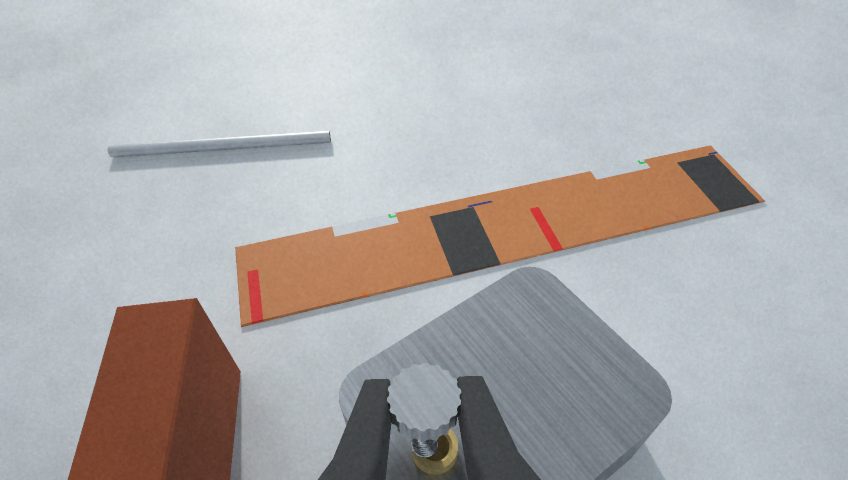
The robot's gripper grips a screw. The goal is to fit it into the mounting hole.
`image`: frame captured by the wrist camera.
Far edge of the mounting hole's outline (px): [434, 430]

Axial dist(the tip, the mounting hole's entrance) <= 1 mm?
Yes
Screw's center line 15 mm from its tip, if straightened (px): [423, 418]
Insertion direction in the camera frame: [0.01, 0.65, 0.76]
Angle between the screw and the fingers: 53 deg
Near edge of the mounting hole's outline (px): [435, 460]
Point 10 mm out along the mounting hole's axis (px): [435, 428]

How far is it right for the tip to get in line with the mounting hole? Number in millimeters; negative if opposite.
2.3

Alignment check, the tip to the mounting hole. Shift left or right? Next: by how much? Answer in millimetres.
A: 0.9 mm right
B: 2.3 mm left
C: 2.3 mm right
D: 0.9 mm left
C

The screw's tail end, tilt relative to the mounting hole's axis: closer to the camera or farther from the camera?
Farther

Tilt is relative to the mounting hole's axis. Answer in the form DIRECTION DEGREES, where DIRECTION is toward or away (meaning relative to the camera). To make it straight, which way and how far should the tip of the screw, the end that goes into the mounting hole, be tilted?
away 5
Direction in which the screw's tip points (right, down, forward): [0.00, 0.71, 0.71]
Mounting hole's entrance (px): [434, 445]
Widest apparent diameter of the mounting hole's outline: 29 px
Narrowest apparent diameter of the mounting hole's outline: 29 px

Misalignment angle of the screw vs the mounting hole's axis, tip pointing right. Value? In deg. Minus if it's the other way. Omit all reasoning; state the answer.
-1

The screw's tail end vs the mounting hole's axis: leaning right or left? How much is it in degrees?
1 deg right
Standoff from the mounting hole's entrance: 0.4 mm
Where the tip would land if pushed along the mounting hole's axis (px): [424, 445]
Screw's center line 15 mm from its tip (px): [424, 412]
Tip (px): [424, 445]
